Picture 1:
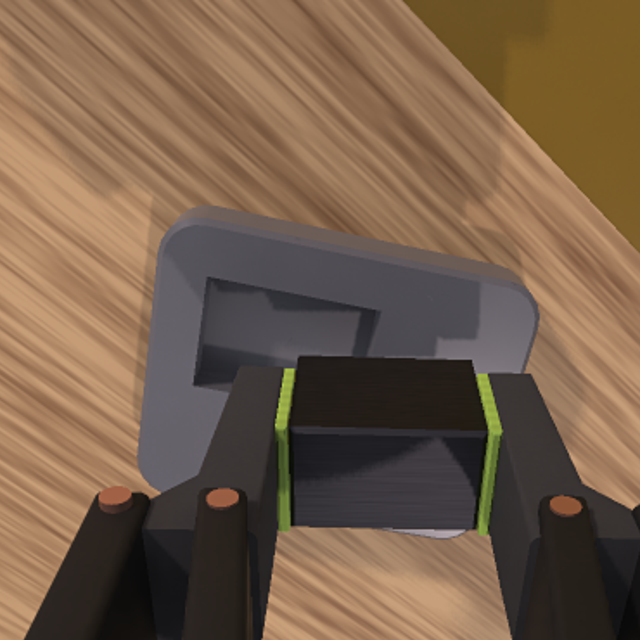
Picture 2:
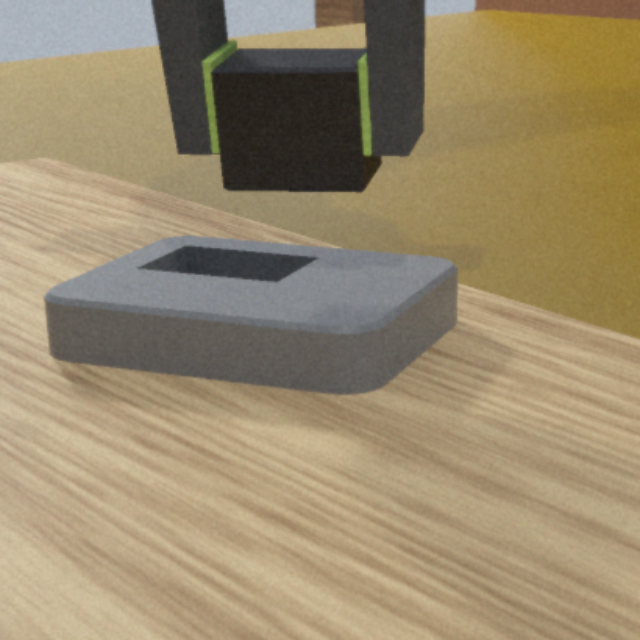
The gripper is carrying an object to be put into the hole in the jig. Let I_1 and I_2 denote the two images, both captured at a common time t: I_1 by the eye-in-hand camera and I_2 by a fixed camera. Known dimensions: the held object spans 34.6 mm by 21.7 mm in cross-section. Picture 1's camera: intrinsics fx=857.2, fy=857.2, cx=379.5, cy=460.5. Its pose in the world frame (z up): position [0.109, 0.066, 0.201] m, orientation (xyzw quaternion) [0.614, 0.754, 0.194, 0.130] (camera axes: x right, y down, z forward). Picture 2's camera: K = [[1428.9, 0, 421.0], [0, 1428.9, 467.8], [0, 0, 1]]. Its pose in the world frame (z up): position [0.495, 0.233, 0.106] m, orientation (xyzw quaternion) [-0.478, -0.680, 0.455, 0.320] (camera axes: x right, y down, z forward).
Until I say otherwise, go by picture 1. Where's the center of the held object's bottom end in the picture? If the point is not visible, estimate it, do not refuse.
(383,403)

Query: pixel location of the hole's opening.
(285,349)

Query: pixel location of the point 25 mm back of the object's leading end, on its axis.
(385,470)

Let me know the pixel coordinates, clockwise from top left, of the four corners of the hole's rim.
(206,276), (381,311), (358,415), (192,385)

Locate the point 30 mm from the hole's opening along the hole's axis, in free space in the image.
(277,400)

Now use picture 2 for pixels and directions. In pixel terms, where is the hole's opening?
(229,263)

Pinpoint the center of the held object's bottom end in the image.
(304,179)

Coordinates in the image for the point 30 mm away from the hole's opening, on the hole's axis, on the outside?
(222,144)

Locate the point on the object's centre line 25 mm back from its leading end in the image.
(296,75)

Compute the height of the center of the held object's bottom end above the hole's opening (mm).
23 mm

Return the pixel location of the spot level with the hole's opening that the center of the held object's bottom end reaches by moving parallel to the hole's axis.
(307,269)

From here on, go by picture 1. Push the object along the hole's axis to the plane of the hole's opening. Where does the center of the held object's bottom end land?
(378,364)

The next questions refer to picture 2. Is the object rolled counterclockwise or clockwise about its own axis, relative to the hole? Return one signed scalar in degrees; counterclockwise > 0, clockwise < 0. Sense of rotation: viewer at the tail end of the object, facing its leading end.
10

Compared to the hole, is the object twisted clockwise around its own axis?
no

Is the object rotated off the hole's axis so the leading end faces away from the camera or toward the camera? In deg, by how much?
away, 6°

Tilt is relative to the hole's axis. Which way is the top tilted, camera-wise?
Toward the camera.

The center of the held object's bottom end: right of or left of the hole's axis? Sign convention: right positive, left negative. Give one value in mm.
20

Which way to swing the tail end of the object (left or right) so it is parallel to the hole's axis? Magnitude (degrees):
right, 3°

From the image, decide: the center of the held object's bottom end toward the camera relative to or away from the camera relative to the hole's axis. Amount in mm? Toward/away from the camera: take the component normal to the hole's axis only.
toward, 9 mm

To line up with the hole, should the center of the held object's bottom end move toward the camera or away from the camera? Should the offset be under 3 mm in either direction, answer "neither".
away
